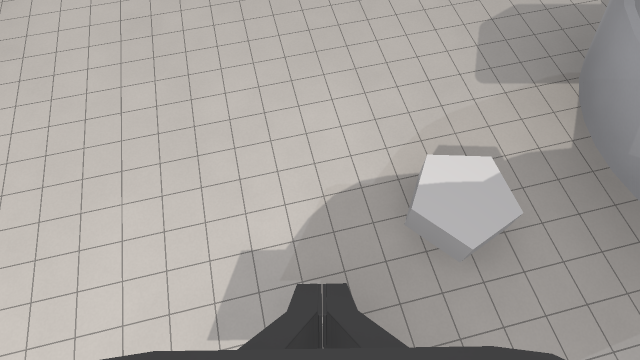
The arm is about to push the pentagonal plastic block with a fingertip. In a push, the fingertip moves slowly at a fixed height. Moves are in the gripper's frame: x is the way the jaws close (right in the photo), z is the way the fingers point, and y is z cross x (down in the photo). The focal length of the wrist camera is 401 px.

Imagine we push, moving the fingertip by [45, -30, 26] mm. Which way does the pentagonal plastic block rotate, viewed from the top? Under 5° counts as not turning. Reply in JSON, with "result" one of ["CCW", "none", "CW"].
{"result": "CW"}

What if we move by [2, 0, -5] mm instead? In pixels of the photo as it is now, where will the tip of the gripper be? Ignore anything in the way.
[327, 311]

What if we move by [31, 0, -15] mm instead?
[435, 330]

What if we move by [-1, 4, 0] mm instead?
[317, 315]

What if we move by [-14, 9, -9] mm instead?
[275, 349]

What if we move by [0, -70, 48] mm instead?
[318, 77]
